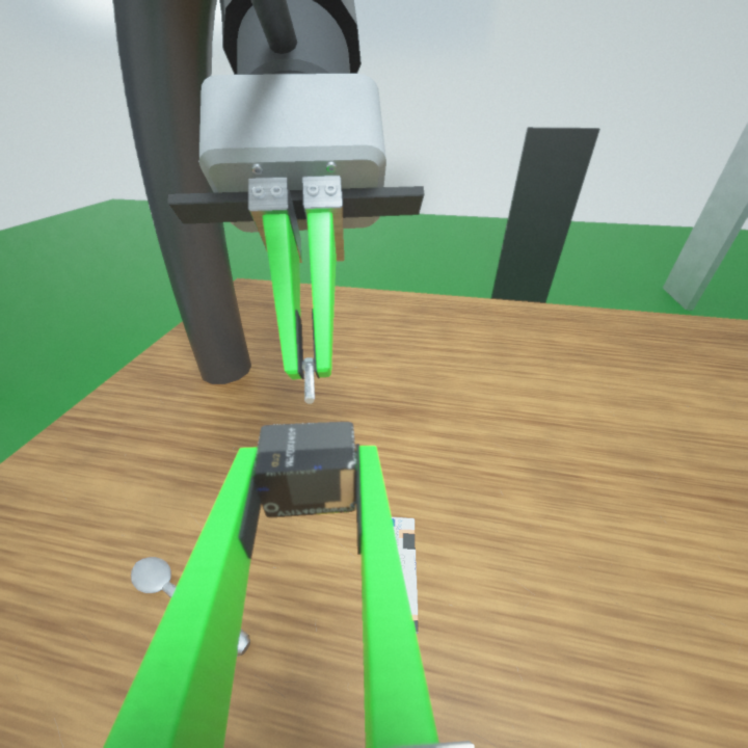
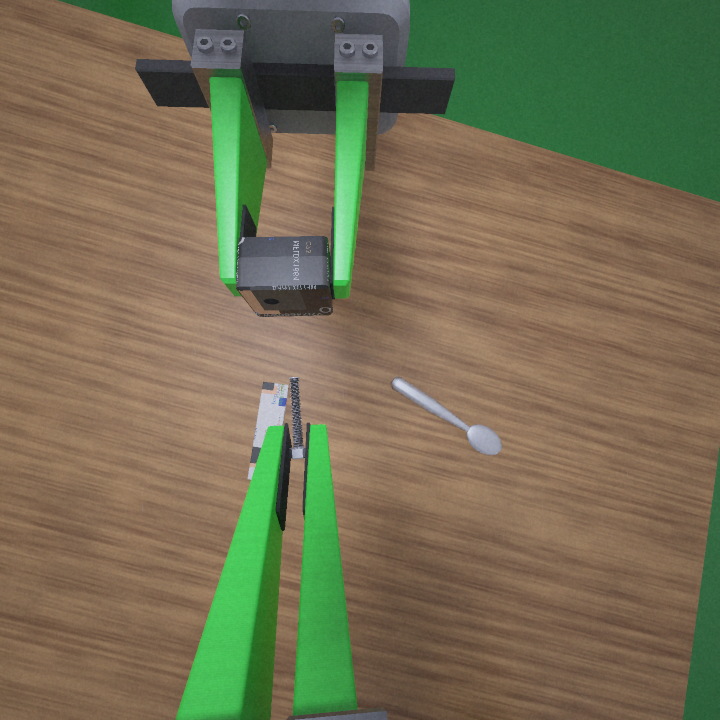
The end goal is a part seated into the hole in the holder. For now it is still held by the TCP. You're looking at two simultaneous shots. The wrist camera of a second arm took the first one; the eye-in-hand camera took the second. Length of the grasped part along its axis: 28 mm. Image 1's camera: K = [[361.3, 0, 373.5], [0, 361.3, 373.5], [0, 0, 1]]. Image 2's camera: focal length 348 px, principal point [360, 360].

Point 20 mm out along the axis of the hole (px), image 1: [326, 399]
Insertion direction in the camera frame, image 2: [-0.03, -0.98, 0.21]
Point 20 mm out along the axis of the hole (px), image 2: [270, 356]
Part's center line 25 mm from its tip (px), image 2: [298, 447]
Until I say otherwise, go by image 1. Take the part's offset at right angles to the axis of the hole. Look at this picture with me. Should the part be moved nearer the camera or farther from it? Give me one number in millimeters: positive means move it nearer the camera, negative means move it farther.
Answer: +7.7 mm
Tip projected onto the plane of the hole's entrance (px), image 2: [294, 308]
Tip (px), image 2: [294, 377]
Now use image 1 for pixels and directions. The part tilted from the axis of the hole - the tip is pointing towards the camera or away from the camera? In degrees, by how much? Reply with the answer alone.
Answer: Towards, 7°
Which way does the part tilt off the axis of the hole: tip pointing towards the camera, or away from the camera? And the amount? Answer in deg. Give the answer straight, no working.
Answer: Towards, 7°
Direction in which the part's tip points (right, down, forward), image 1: [0.15, 0.58, -0.80]
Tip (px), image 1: [309, 400]
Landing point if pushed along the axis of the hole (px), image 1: [307, 453]
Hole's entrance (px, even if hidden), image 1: [326, 440]
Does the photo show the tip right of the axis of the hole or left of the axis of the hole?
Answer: Left
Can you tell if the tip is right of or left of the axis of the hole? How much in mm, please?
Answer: Left, 6.5 mm
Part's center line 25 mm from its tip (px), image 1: [309, 366]
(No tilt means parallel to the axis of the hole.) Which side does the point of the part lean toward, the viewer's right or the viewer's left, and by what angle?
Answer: The viewer's right, 2°
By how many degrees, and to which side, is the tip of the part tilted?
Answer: 2° to the right
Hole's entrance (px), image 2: [271, 301]
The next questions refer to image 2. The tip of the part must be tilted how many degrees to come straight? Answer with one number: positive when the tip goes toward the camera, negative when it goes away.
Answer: -7°
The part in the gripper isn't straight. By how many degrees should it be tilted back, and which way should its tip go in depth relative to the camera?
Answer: 7°, tip away from the camera
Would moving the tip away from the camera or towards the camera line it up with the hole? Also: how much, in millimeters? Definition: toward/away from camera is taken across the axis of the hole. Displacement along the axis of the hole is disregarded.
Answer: Towards, 5.7 mm
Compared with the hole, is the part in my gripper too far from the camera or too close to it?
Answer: It's too far from the camera.
